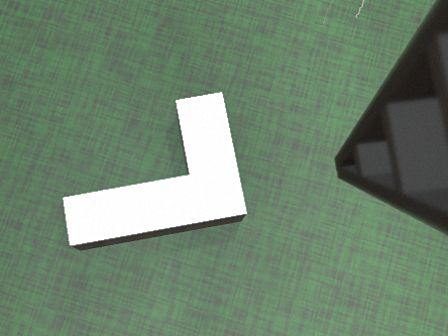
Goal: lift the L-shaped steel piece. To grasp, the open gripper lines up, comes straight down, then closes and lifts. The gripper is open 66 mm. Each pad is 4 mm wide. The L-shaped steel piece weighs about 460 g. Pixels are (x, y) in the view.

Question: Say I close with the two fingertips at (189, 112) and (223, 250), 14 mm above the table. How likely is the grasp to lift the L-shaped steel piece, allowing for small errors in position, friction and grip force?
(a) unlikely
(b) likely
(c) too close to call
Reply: a
